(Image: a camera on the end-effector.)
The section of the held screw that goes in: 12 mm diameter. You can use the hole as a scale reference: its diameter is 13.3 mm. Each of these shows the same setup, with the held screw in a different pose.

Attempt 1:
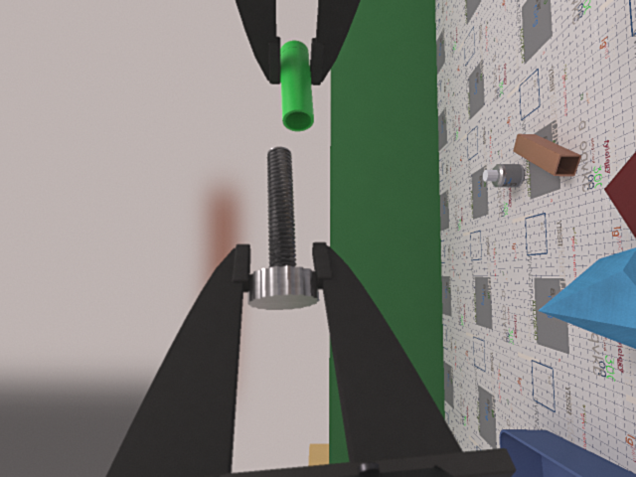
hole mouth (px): (298, 121)
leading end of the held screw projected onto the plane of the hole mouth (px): (278, 116)
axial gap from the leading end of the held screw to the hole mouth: 22.5 mm

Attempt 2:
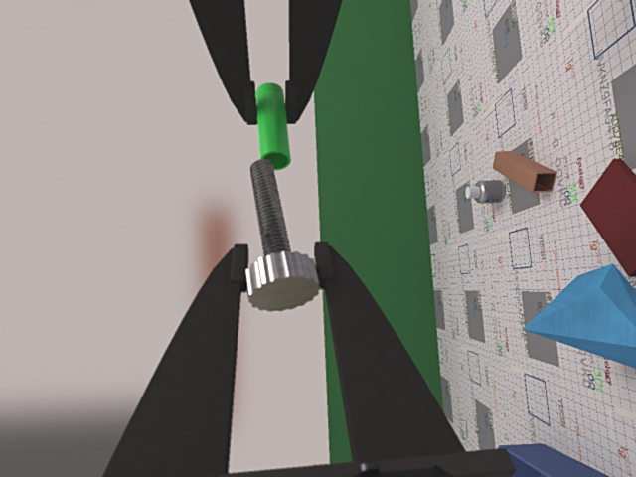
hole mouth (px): (275, 161)
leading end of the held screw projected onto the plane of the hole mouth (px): (260, 154)
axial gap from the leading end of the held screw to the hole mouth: 8.5 mm

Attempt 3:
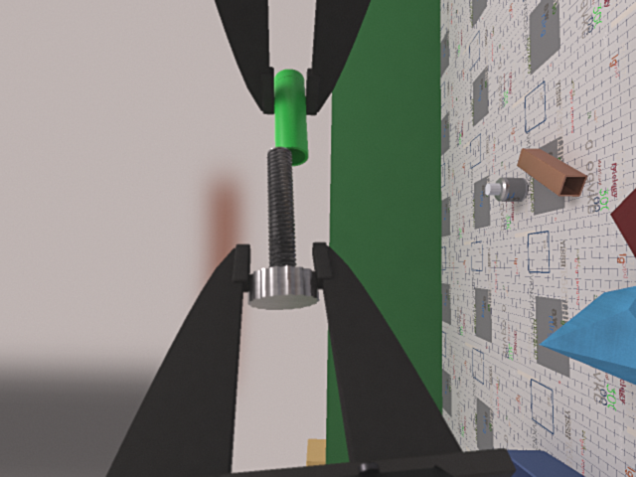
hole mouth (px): (292, 157)
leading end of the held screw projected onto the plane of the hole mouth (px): (279, 152)
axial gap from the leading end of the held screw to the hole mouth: 0.3 mm
